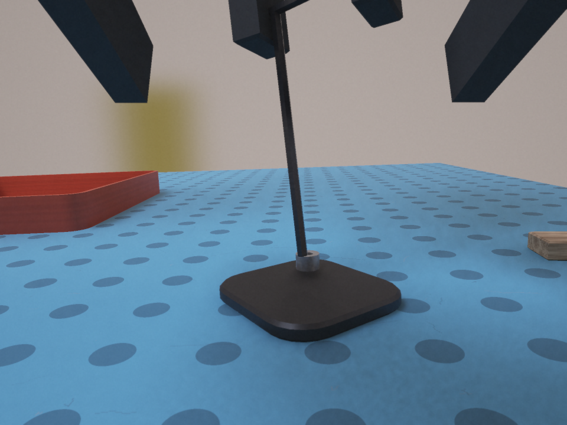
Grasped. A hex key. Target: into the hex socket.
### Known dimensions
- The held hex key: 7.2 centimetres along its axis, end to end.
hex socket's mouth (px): (307, 253)
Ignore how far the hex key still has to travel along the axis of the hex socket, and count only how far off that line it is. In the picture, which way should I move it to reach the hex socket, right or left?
right
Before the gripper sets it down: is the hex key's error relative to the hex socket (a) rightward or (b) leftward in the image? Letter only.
b
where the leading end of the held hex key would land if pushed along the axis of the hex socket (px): (303, 264)
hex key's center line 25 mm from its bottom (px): (293, 169)
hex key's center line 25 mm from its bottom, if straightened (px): (300, 169)
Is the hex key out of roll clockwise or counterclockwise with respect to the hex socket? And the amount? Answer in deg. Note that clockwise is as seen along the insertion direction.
Hard to tell from this view: probably between 13.0 degrees clockwise and 29.0 degrees counterclockwise. I'd look again from closer, or from another side.
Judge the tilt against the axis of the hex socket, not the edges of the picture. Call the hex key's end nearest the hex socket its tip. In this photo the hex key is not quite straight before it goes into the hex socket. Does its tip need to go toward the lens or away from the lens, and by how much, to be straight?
Away from the lens, 8.1°
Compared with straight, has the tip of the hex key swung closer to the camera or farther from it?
closer
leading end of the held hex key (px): (302, 255)
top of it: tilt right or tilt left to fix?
right
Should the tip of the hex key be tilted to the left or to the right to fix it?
The tip should be tilted to the left.
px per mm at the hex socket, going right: 3.2
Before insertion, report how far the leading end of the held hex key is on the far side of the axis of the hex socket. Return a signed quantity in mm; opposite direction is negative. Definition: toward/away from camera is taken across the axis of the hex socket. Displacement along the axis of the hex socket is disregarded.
-12
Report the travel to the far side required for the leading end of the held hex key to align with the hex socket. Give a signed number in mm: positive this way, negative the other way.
12
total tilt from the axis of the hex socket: 9.4 degrees
